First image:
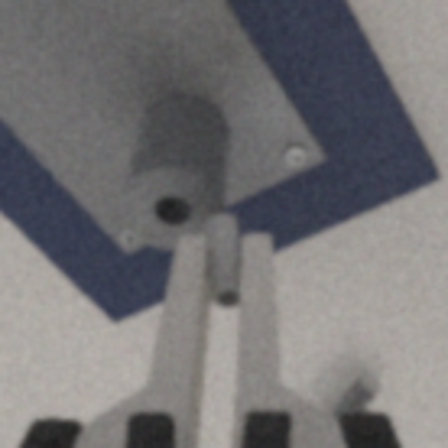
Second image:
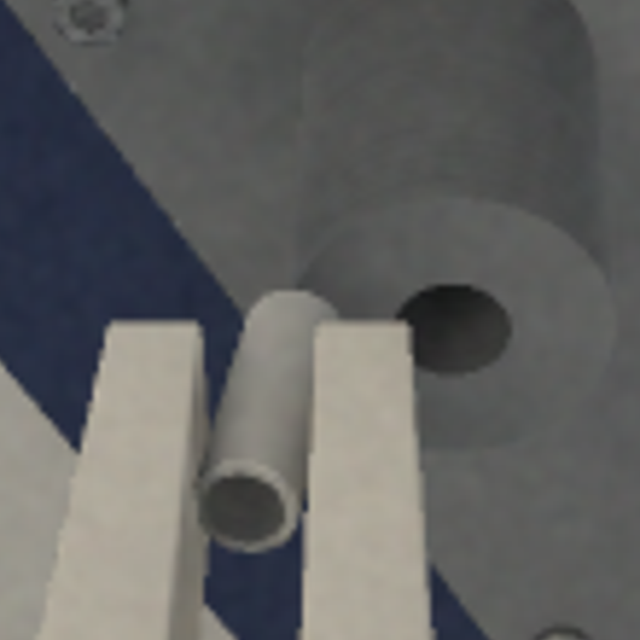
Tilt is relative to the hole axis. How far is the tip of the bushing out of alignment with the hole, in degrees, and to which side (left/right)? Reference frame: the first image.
7 degrees, left

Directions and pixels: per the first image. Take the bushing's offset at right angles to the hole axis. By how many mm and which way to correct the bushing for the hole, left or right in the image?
10 mm left

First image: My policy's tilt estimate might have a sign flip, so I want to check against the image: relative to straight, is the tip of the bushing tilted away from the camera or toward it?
The tip is tilted toward the camera.

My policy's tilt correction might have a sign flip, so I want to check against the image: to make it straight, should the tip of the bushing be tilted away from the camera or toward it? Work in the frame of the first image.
The tip should be tilted away from the camera.
